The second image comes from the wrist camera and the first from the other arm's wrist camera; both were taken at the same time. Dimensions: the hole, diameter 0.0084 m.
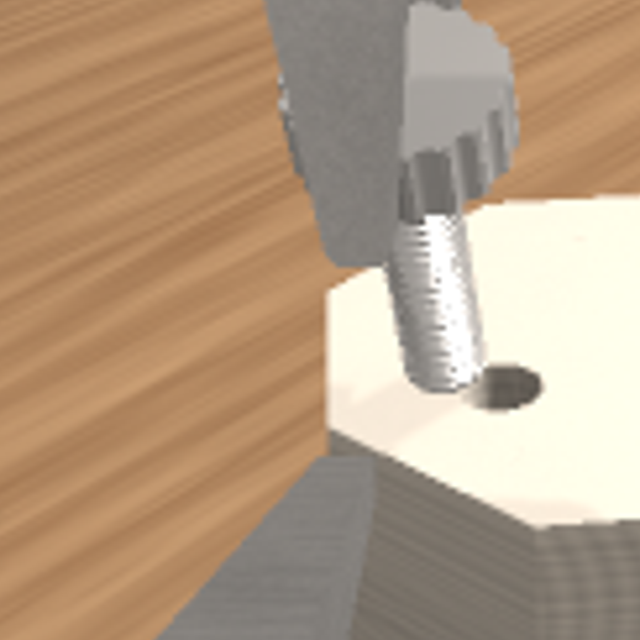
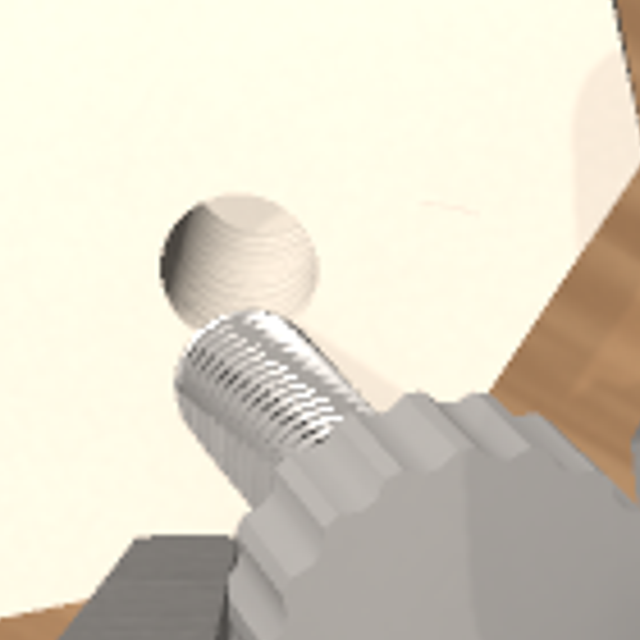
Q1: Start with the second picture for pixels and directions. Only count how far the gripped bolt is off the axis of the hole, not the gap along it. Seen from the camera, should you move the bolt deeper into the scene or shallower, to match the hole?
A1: Shallower
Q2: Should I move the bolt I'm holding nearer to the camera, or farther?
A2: I should move it nearer.
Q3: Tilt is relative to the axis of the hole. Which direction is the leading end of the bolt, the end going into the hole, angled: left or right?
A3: left
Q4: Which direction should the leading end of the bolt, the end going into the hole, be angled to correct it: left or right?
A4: right
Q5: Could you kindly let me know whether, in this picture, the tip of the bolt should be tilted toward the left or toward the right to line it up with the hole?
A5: The tip should be tilted toward the right.
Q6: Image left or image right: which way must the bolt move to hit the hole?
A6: Image left
